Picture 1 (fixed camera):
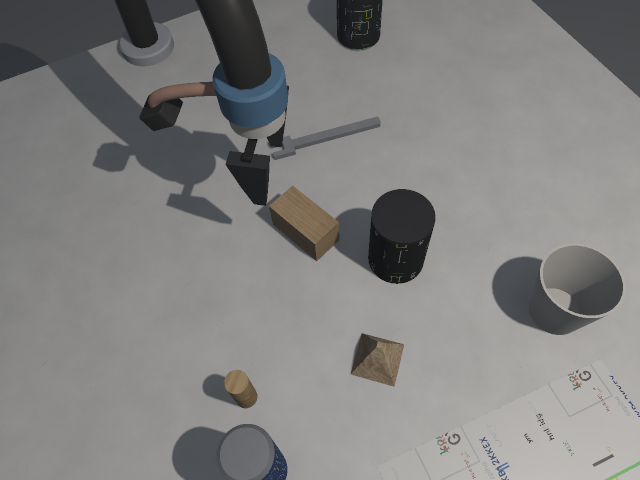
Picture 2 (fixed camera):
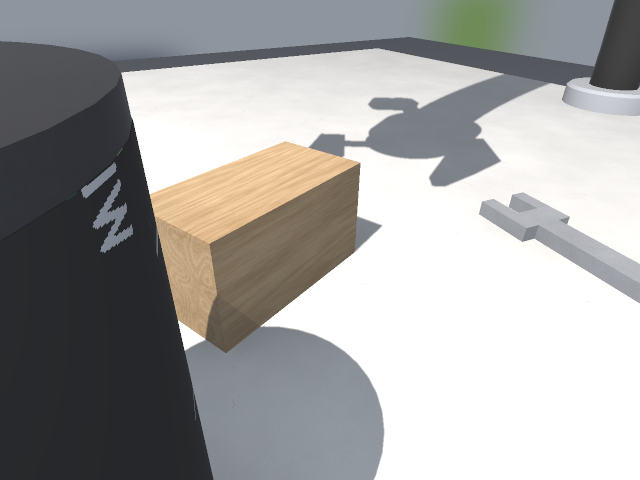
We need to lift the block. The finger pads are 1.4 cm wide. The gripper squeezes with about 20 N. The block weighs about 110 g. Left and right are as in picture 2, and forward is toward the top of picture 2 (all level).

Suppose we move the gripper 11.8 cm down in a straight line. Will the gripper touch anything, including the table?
Yes.
